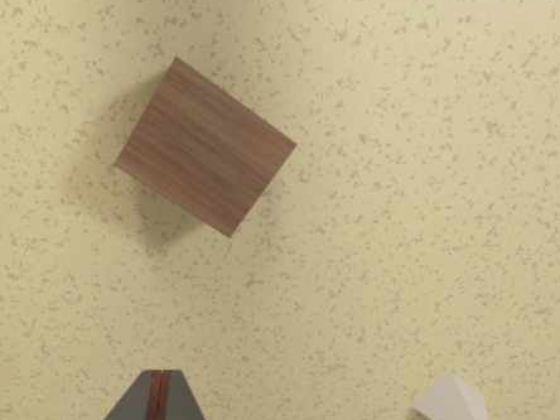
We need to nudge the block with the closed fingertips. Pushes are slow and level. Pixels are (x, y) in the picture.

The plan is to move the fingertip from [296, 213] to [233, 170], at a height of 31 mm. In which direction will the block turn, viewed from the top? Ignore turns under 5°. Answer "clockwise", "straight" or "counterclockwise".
straight
